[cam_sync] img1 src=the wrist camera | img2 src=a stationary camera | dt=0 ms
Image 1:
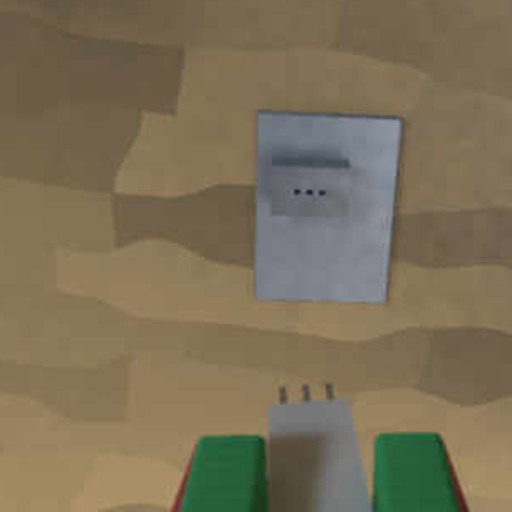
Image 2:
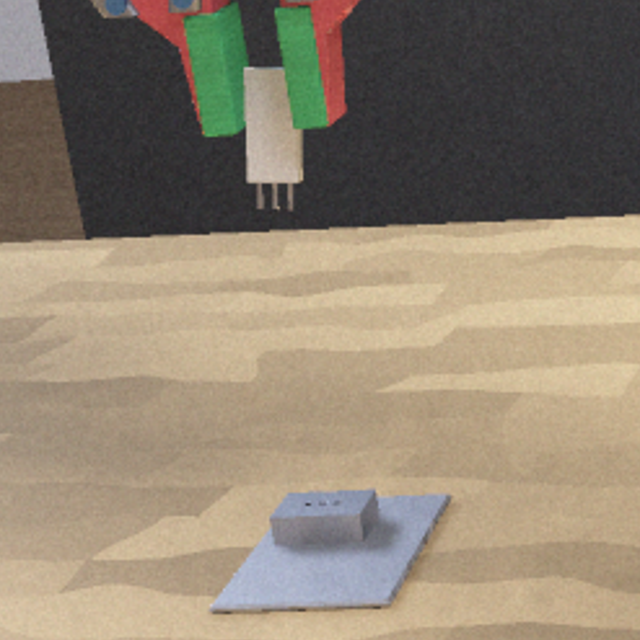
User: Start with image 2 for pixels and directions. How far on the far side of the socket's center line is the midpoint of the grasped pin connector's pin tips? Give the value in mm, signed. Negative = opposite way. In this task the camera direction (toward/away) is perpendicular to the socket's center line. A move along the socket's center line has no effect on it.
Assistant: 0

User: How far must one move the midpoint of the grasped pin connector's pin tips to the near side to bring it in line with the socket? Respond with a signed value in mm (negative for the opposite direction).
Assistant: 0

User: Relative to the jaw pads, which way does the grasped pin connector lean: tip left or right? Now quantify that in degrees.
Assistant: 5 degrees left

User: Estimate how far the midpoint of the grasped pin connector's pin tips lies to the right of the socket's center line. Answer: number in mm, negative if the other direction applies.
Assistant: 1

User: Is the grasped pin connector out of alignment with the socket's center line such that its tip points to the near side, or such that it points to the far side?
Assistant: near side
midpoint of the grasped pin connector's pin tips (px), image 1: (305, 388)
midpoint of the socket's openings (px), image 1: (309, 192)
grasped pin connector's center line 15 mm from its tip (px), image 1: (313, 460)
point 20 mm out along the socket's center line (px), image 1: (308, 226)
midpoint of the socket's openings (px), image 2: (323, 503)
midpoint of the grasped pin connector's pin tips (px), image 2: (276, 209)
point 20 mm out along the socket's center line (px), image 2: (309, 425)
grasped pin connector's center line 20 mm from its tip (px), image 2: (273, 121)
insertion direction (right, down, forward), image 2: [0.10, 0.94, 0.34]
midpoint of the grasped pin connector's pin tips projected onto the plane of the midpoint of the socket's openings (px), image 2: (325, 503)
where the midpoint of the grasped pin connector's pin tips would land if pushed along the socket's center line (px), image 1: (312, 193)

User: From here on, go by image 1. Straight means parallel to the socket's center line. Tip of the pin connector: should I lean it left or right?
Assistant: Right.

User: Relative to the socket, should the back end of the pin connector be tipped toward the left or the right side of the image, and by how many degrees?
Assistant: Toward the left side, 5 degrees
